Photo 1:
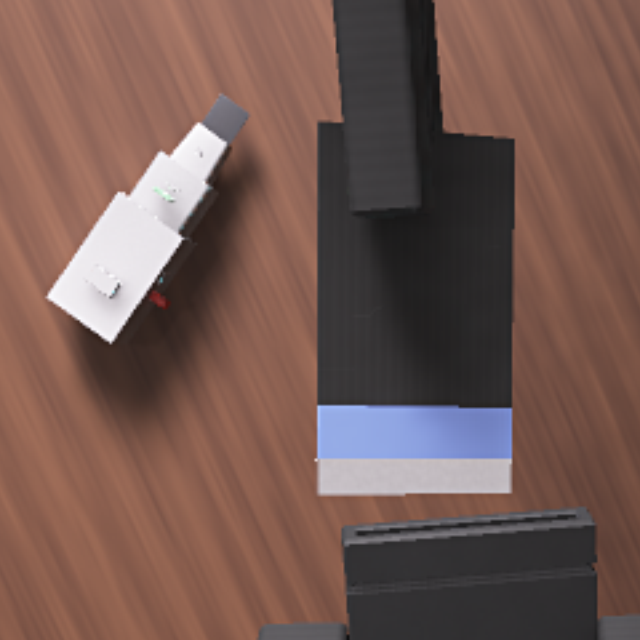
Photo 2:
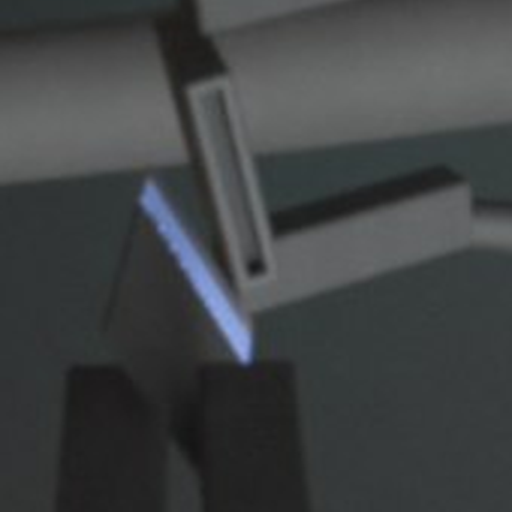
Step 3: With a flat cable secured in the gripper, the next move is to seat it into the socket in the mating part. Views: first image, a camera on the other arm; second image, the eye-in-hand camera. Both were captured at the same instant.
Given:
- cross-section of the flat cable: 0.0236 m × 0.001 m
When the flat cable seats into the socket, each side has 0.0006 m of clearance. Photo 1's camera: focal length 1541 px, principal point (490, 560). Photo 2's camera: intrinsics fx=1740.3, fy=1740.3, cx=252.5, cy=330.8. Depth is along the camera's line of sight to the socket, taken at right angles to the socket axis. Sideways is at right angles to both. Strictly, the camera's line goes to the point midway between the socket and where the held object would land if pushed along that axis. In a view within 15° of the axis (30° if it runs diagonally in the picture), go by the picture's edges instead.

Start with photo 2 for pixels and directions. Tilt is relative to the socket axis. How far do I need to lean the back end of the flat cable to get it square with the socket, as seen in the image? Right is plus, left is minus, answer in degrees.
14°
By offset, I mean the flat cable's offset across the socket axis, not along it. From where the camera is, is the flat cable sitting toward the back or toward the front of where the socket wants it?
back
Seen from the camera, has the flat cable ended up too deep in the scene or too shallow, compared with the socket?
Too deep
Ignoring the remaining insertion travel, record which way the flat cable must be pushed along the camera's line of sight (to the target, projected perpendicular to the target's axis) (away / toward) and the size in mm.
Toward, 4.3 mm
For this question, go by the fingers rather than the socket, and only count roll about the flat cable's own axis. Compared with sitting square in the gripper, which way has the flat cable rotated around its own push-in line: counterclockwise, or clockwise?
It has rotated counterclockwise, by 29 degrees.
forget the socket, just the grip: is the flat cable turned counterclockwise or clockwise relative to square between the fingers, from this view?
counterclockwise
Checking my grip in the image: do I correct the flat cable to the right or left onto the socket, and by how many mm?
Right, 6.8 mm
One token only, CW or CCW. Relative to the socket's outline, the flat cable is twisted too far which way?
CCW
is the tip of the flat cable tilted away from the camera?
yes
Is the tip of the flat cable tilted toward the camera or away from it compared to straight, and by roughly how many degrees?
Away from the camera, 7°
